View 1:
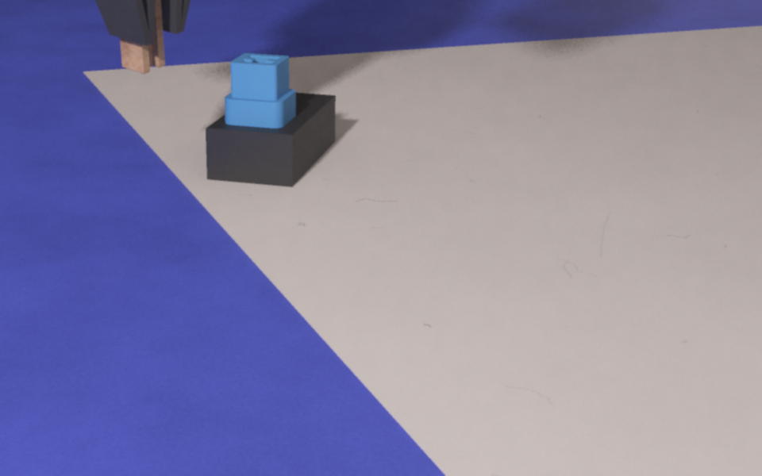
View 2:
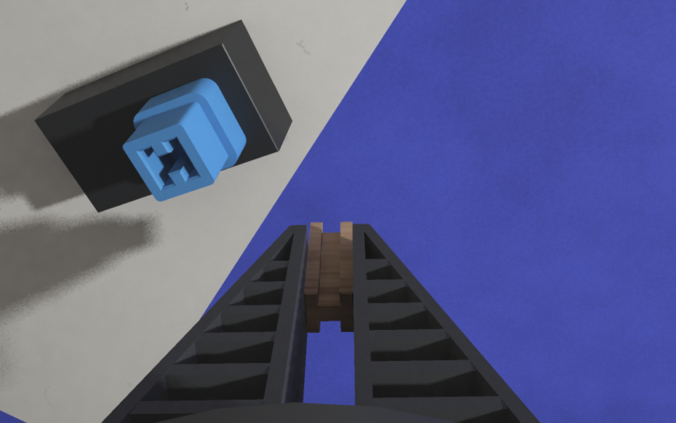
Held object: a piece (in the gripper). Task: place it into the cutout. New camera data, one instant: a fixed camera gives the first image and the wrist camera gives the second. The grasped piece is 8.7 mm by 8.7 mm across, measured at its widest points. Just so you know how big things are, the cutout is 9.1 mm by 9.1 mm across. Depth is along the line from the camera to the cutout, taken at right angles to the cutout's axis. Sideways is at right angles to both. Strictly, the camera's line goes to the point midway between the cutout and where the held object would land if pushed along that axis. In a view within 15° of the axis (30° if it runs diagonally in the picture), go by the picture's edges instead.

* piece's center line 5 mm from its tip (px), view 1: (142, 50)
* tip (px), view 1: (143, 66)
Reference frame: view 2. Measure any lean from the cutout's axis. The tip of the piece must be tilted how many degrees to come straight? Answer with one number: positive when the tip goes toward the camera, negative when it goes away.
+8°
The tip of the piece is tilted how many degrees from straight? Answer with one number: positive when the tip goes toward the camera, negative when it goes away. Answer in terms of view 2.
-8°
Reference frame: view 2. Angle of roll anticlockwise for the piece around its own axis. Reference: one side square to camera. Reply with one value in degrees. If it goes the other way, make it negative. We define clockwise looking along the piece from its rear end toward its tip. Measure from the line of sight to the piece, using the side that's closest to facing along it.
4
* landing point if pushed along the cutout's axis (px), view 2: (332, 236)
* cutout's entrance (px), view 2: (168, 164)
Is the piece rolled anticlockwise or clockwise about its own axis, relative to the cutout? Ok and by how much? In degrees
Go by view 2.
22° clockwise
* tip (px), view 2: (332, 239)
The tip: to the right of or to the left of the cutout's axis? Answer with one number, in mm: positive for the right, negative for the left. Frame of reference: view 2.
37
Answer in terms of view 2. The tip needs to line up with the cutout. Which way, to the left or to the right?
left
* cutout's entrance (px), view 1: (260, 59)
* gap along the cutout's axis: 1 mm
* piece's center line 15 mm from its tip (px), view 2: (330, 278)
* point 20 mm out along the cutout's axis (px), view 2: (131, 217)
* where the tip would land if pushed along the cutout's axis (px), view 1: (144, 70)
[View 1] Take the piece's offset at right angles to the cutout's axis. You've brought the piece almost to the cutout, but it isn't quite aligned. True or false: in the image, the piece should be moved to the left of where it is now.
False
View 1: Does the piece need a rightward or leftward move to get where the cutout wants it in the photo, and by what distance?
Rightward, 35 mm
